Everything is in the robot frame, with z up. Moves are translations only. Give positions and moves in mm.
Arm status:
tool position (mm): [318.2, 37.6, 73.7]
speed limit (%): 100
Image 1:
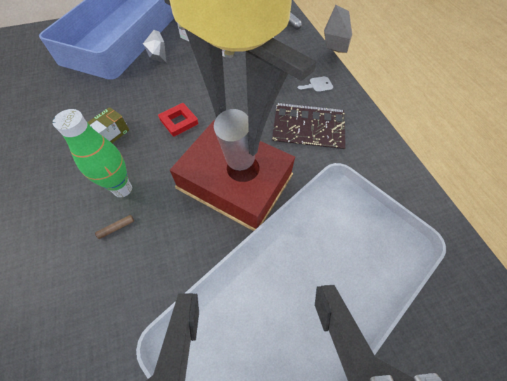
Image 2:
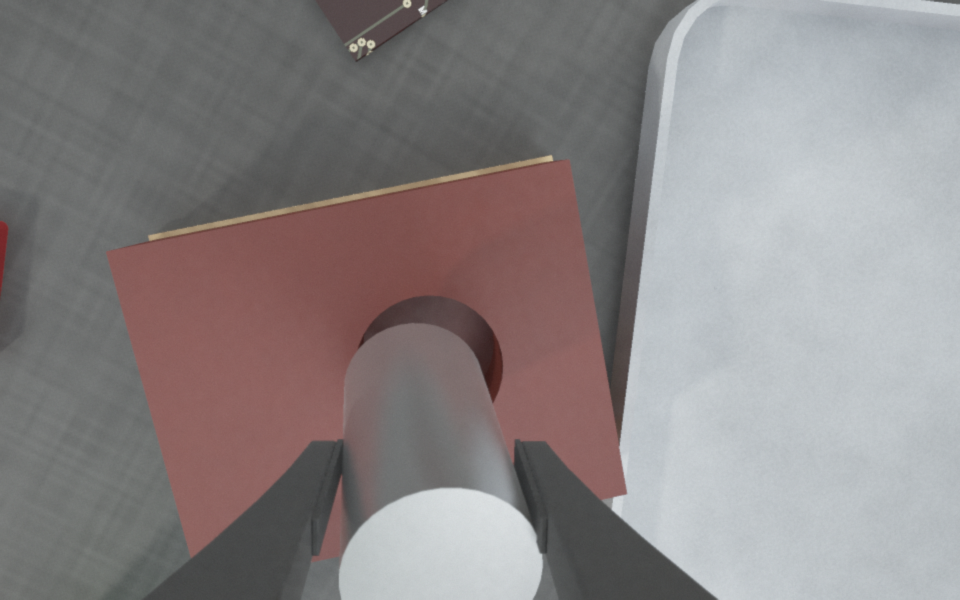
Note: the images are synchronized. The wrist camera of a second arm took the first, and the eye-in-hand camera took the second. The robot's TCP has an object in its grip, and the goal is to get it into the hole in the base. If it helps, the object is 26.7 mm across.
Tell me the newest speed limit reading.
100%
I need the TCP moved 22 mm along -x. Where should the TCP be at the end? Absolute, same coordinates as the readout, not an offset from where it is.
[296.2, 37.6, 73.7]
